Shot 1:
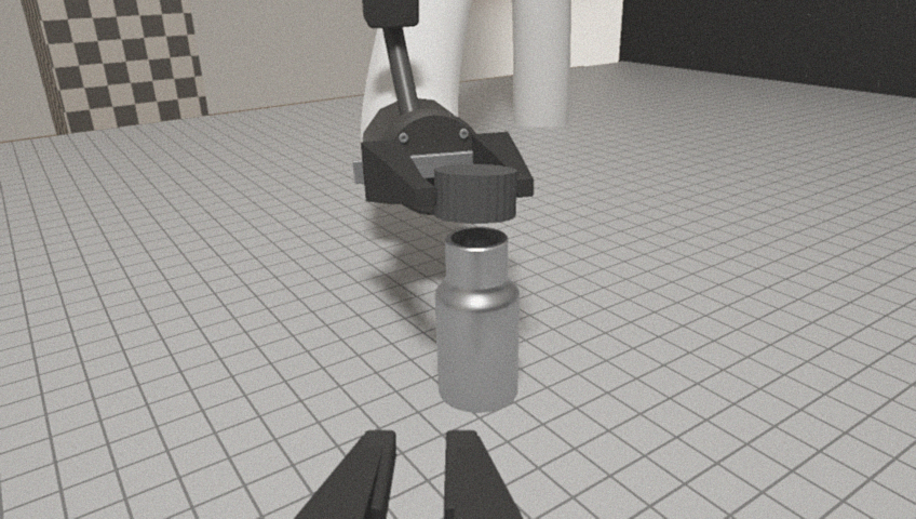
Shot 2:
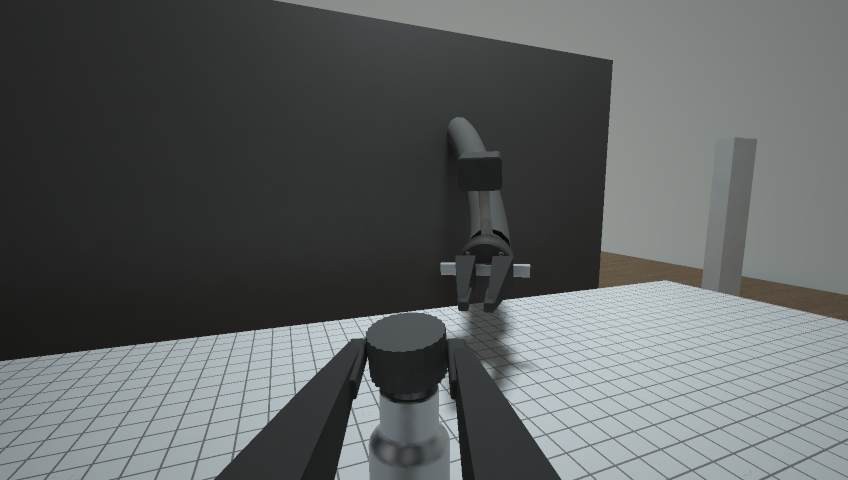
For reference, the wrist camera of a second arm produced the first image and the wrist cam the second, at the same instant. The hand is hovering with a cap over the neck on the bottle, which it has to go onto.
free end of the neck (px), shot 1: (476, 237)
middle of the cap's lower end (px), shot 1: (474, 215)
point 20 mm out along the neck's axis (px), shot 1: (476, 193)
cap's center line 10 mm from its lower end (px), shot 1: (475, 192)
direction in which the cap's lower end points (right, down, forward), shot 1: [-0.01, 0.96, 0.27]
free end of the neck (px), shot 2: (409, 386)
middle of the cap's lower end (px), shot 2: (409, 369)
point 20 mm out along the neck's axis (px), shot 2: (409, 345)
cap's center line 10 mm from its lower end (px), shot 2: (407, 349)
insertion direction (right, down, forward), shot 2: [0.00, 0.99, 0.13]
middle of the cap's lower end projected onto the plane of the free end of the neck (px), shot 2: (409, 388)
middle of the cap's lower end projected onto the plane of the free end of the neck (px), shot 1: (475, 235)
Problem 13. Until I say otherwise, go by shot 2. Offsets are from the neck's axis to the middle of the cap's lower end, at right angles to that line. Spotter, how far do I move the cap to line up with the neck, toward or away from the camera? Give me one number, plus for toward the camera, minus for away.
-2 mm
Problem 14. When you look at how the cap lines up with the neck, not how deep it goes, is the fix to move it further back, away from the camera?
Yes
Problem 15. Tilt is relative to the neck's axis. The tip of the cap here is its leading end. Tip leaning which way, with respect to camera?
Away from the camera.
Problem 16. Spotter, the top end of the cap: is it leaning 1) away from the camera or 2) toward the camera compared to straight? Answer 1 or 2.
2
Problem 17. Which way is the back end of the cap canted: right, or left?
It's canted left.
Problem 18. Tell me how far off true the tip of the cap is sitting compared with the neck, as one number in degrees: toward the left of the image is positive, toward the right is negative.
-4°
